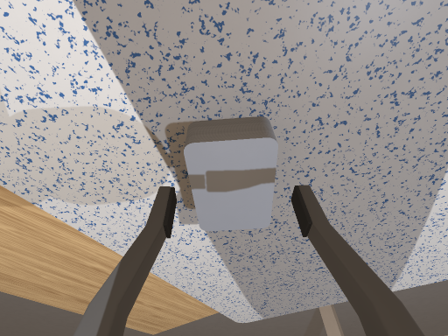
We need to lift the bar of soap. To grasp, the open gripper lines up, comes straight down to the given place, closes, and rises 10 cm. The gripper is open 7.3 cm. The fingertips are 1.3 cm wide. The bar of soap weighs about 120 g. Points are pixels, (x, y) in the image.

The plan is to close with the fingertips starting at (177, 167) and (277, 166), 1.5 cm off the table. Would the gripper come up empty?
No.
